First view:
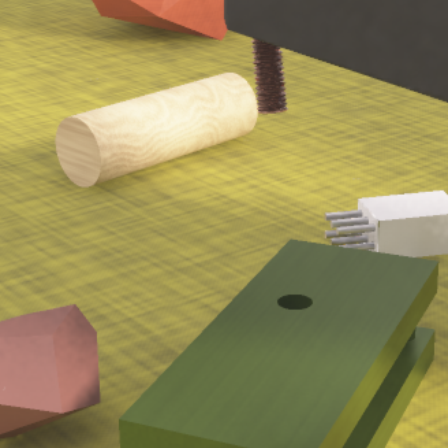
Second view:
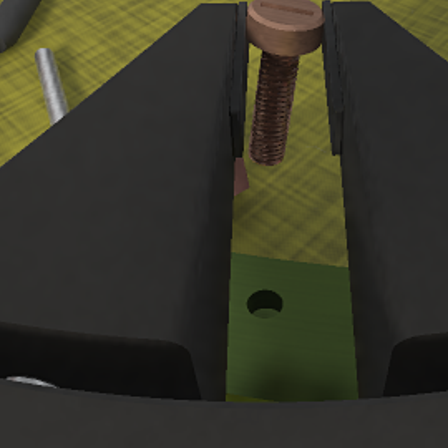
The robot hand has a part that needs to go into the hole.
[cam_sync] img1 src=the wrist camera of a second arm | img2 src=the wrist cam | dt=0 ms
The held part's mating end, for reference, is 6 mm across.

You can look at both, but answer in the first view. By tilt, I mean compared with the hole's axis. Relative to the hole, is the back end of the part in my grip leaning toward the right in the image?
No
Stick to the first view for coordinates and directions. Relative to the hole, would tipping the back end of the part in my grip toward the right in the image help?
Yes
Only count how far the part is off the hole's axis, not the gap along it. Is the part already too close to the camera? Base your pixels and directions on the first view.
No
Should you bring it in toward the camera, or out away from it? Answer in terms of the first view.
In toward the camera
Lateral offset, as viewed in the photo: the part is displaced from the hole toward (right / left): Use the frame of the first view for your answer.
Left
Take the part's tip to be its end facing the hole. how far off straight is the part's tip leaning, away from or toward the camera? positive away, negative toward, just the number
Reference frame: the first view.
-9°
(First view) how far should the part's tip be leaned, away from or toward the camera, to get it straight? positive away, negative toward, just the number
+9°
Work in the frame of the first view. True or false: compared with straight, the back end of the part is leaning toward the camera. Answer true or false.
false
